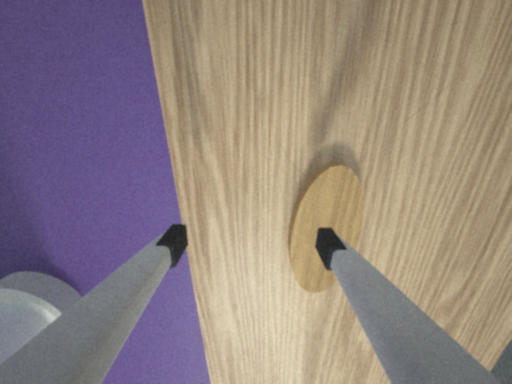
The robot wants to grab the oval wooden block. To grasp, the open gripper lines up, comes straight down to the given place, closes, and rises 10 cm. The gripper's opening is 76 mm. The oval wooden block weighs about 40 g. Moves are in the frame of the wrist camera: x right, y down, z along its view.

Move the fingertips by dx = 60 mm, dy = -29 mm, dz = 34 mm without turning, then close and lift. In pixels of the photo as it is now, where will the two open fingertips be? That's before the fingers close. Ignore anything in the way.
[281, 186] and [378, 189]

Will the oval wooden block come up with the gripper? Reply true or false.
true

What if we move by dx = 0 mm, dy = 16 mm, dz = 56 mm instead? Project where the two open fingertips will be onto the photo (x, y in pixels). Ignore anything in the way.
[210, 238] and [295, 240]

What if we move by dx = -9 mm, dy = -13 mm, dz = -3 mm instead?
[170, 212] and [302, 215]
